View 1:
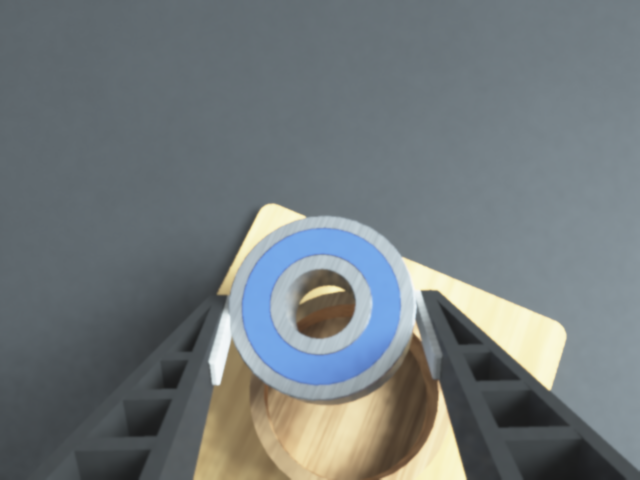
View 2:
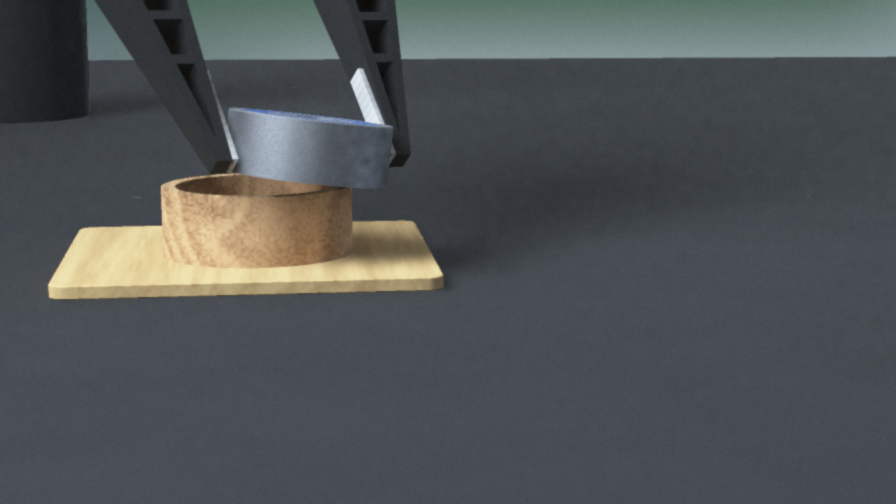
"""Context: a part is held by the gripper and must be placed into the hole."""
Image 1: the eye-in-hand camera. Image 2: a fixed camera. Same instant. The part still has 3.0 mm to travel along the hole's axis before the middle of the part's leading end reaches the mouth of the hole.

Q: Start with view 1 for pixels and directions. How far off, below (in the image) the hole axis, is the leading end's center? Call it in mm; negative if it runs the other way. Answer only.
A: -16.2
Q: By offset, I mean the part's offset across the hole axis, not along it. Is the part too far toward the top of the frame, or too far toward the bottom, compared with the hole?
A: Too far toward the top
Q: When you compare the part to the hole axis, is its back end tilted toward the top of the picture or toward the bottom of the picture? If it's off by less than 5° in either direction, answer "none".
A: none
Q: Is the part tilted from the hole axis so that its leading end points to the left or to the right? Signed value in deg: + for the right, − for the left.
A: 8
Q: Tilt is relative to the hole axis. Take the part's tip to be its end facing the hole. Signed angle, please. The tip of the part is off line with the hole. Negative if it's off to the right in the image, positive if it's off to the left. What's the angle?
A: -8°
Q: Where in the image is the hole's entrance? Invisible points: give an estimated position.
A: (351, 389)
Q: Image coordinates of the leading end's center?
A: (327, 317)
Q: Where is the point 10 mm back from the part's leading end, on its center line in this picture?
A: (322, 308)
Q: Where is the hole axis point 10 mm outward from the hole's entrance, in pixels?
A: (355, 385)
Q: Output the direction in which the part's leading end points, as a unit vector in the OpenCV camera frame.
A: [0.12, 0.32, 0.94]
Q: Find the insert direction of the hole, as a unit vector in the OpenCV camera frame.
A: [-0.02, 0.33, 0.94]
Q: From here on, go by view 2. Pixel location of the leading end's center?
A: (304, 177)
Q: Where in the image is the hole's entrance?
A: (256, 184)
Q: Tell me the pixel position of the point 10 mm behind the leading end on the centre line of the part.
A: (309, 136)
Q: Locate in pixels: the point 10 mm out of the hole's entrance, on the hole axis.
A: (255, 144)
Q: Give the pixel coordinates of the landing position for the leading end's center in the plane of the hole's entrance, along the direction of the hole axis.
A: (305, 190)
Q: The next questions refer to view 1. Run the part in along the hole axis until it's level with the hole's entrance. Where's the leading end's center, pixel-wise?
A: (327, 320)
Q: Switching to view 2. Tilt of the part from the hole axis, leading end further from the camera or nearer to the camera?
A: Nearer
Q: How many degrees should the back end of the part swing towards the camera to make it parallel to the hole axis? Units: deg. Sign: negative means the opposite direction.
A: 4
